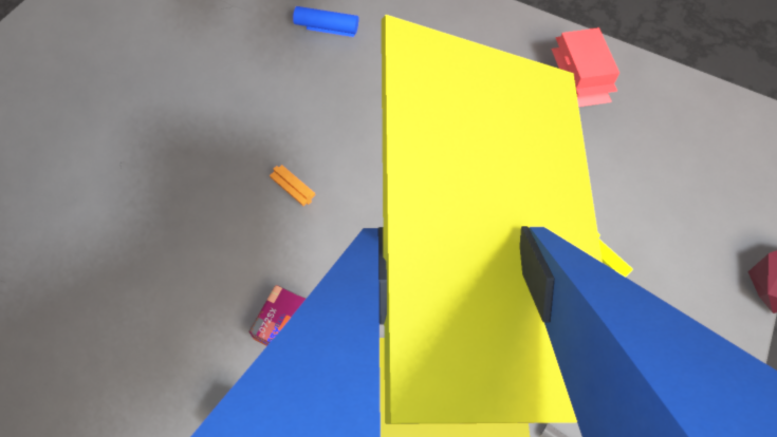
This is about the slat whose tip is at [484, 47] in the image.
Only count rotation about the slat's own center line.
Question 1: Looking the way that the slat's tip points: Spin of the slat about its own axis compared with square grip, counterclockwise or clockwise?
clockwise

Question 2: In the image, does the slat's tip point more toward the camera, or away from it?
away
